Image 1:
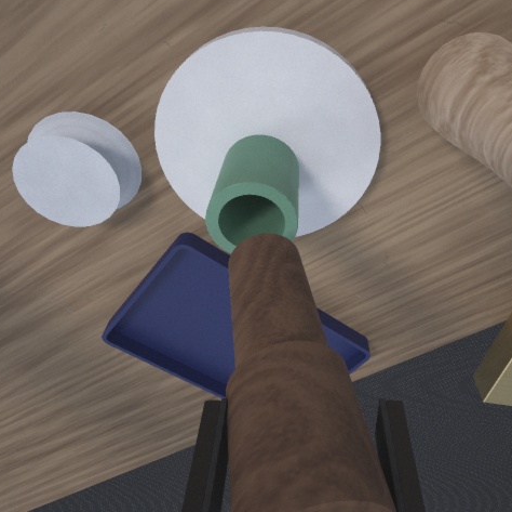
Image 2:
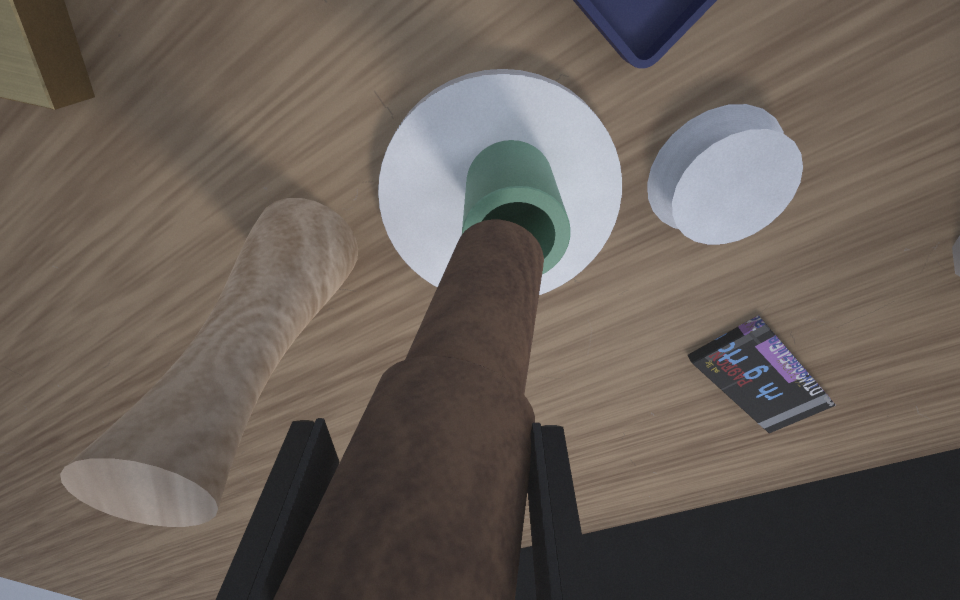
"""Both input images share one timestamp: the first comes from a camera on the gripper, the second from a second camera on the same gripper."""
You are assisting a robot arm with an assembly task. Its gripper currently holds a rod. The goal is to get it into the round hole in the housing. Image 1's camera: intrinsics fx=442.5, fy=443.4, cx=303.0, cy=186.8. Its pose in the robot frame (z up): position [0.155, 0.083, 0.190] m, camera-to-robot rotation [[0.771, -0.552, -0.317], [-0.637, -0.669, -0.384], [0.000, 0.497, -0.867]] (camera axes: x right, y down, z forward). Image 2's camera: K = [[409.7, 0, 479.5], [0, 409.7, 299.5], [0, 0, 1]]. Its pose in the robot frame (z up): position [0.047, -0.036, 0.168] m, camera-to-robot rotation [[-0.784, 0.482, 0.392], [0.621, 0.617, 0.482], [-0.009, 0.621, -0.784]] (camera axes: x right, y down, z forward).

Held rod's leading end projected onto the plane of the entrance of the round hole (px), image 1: [267, 232]
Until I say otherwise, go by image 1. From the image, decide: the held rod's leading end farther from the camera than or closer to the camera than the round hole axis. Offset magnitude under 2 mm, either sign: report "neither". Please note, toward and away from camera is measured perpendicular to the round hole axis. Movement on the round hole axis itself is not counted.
Farther
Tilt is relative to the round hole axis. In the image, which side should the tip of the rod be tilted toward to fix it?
Right
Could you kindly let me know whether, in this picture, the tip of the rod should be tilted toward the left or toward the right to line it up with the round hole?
The tip should be tilted toward the right.
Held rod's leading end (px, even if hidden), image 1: [264, 260]
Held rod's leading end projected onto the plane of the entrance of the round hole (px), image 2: [498, 226]
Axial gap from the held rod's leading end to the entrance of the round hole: 16.7 mm
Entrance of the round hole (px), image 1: [251, 223]
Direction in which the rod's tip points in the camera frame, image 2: [0.20, -0.64, 0.74]
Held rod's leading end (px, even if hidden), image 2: [500, 255]
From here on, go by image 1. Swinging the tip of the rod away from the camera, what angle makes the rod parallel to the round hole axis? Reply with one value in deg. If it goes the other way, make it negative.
-4.6
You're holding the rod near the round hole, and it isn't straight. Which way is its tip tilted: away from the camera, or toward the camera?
away
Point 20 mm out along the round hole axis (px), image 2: [520, 274]
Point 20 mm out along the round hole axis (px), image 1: [245, 257]
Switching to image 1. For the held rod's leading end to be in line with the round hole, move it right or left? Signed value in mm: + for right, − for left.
-6.4
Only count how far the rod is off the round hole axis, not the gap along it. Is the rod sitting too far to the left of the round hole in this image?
No
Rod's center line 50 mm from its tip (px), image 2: [457, 400]
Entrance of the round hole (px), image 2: [515, 238]
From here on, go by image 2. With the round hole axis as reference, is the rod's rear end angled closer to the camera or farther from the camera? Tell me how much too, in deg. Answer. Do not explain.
Farther, 1.2 deg
